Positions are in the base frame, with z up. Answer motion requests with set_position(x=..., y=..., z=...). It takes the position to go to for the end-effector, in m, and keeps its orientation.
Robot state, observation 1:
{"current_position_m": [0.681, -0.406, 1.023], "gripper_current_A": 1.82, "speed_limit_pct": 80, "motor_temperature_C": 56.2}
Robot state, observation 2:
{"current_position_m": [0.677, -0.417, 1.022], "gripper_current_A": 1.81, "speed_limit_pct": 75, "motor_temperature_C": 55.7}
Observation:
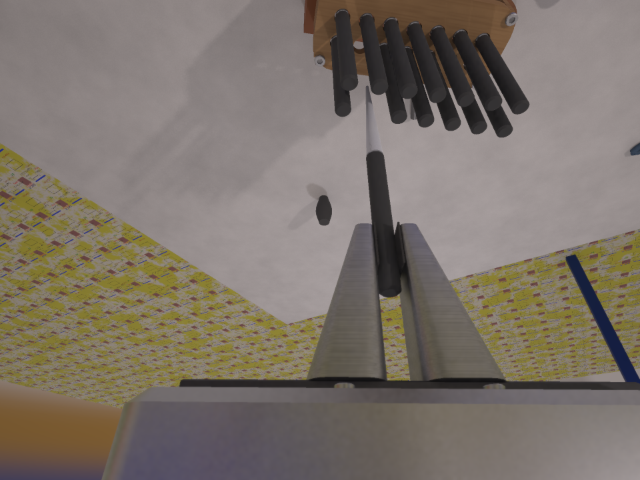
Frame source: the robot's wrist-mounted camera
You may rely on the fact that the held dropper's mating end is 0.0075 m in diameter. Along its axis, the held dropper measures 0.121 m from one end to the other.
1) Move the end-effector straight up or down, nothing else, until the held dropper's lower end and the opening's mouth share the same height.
set_position(x=0.677, y=-0.417, z=0.980)
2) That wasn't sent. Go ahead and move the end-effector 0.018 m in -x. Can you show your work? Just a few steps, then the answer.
Now at [0.677, -0.417, 1.022]
Move by [-0.018, 0.000, 0.000]
x: 0.677 - 0.018 = 0.659
y: -0.417 + 0.000 = -0.417
z: 1.022 + 0.000 = 1.022
So: set_position(x=0.659, y=-0.417, z=1.022)
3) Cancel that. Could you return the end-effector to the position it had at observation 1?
set_position(x=0.681, y=-0.406, z=1.023)
